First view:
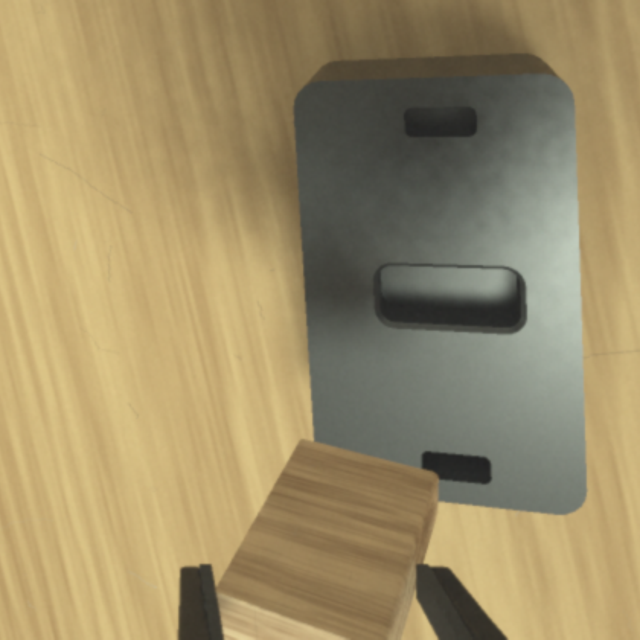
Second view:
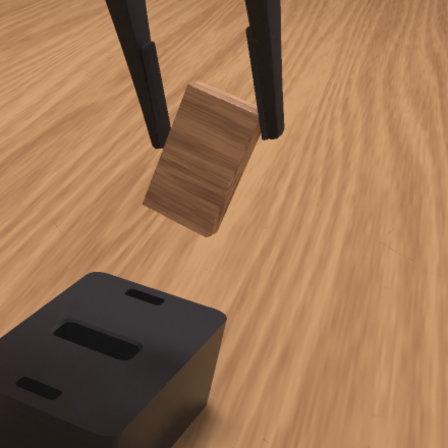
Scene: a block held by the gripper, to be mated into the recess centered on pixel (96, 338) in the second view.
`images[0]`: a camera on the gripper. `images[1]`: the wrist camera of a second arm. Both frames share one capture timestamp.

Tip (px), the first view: (366, 475)
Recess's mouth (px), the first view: (448, 298)
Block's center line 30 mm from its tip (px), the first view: (314, 597)
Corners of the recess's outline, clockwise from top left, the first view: (377, 266), (520, 271), (522, 330), (380, 323)
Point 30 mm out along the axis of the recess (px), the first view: (451, 360)
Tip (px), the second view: (179, 217)
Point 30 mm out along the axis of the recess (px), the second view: (108, 257)
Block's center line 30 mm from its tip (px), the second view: (216, 128)
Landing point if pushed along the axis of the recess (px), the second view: (157, 333)
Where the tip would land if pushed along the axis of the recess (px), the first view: (379, 367)

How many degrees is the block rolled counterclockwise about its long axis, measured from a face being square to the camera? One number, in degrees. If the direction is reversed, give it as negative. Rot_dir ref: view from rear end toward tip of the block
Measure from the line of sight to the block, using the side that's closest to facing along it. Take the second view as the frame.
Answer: -18

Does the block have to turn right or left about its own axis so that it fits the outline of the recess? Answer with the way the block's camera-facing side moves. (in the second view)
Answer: Right

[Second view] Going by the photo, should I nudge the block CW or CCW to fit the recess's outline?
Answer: Nudge it 4° CCW.

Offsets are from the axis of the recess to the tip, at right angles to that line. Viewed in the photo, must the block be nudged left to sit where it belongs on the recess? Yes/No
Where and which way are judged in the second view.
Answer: Yes

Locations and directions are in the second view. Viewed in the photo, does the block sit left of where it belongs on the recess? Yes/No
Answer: No

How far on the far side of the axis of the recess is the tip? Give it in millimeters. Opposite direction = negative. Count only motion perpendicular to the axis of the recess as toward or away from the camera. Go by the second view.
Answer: +9.8

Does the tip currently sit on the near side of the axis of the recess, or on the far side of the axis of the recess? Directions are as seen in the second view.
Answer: Far side

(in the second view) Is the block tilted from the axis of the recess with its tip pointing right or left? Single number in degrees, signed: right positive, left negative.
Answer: -11

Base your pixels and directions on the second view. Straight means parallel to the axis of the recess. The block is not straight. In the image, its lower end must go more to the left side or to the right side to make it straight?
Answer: right

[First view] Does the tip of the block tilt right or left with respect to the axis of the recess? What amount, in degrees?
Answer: Right, 10°

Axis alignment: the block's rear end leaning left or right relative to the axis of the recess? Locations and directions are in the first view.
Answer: Left

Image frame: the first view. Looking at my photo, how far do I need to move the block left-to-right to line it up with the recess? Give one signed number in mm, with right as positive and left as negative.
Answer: +13.2 mm

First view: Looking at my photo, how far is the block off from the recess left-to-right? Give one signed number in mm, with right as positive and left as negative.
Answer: -13.2 mm
